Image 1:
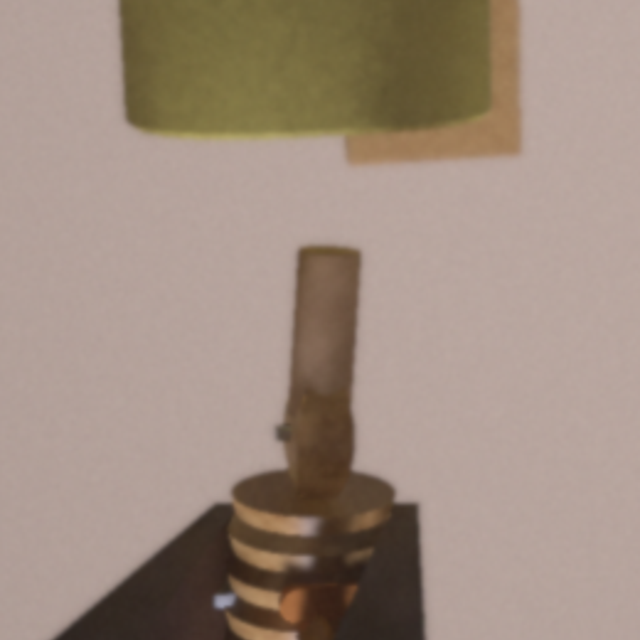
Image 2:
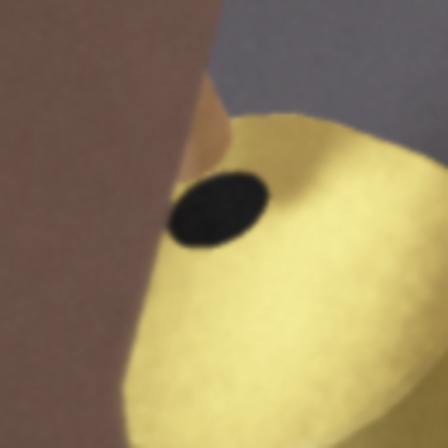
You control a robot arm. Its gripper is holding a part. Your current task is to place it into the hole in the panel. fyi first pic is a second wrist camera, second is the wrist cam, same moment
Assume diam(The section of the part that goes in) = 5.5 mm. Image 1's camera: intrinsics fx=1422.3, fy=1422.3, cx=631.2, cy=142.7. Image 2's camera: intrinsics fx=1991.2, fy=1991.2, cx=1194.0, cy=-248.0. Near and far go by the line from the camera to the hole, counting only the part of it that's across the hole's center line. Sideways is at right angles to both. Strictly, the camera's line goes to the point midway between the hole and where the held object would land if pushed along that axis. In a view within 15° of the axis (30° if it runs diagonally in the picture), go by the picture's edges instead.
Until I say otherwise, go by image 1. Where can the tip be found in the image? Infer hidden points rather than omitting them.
(330, 249)
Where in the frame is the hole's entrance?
(371, 109)
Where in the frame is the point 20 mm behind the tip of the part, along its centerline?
(315, 476)
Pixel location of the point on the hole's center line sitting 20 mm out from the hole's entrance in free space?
(377, 329)
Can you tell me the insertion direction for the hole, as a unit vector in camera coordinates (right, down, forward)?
[0.00, -0.99, -0.15]
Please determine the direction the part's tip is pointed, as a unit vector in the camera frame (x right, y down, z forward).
[0.08, -1.00, -0.06]
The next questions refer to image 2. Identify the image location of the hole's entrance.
(218, 209)
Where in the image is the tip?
(186, 146)
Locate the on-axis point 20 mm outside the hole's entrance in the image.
(112, 6)
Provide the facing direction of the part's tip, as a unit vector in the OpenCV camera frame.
[-0.08, 0.69, 0.72]
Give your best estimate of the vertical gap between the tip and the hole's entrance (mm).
11.7 mm
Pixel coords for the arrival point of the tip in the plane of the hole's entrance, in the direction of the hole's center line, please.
(244, 259)
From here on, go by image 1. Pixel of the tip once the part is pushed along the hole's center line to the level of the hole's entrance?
(325, 115)
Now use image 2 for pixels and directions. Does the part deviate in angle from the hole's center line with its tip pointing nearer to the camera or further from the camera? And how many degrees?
further, 7 degrees
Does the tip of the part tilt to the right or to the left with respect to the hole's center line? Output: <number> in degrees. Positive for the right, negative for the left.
0
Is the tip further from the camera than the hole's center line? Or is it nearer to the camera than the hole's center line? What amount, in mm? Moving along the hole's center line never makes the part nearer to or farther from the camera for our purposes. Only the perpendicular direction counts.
nearer, 5.1 mm
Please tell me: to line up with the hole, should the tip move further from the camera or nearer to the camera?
further
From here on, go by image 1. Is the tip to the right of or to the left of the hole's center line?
left
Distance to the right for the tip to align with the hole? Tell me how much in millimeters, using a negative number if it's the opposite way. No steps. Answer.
3.9
